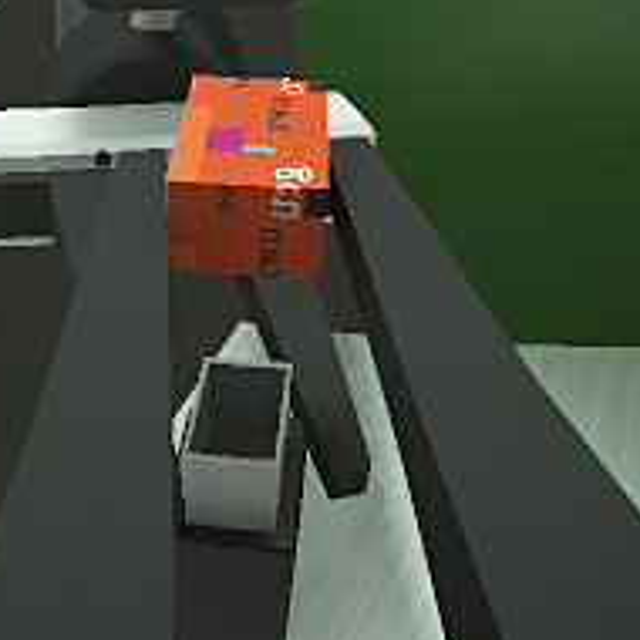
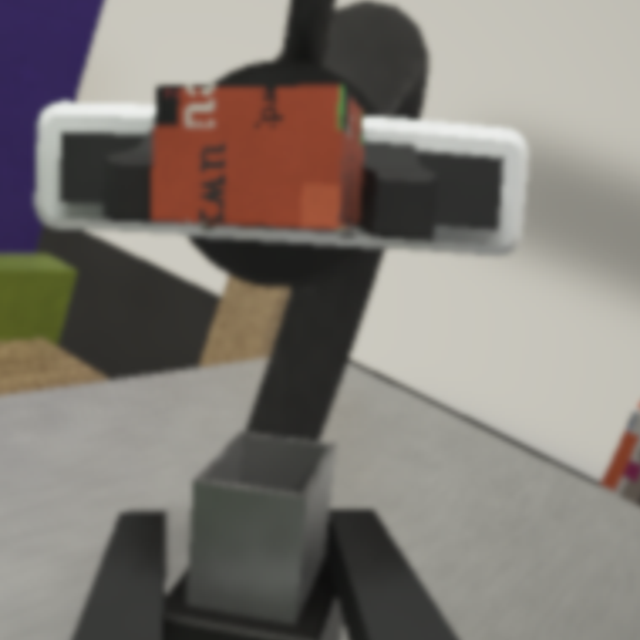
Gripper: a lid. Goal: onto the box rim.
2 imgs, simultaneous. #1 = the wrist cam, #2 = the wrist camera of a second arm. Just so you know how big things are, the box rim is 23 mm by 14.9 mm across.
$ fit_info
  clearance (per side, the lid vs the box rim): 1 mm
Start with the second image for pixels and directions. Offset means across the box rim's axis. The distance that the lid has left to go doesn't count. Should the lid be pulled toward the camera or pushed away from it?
pushed
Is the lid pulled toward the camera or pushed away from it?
pulled
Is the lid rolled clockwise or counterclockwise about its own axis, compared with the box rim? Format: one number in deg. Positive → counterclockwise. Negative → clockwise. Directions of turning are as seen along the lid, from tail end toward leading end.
2
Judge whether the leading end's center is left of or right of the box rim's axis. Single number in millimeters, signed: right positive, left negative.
-2
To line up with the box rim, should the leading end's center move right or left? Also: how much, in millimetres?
Right, 2 mm
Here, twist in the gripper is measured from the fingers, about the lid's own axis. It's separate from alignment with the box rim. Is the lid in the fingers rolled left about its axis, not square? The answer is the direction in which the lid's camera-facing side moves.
Yes
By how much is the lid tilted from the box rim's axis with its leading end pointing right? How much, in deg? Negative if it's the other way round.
1
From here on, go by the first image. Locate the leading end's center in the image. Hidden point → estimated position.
(251,213)
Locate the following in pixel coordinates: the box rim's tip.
(239,409)
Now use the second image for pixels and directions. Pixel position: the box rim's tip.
(270,461)
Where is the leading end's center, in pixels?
(267,223)
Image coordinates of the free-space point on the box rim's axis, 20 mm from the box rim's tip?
(279,318)
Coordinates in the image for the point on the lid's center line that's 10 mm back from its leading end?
(270,140)
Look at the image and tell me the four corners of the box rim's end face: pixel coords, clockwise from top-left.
(239,431), (336,443), (307,498), (192,481)
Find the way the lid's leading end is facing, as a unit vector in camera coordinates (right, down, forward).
[-0.03, 0.99, 0.13]
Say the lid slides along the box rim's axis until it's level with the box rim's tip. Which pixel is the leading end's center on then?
(251,482)
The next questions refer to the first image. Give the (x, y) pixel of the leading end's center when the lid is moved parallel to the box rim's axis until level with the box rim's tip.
(248,370)
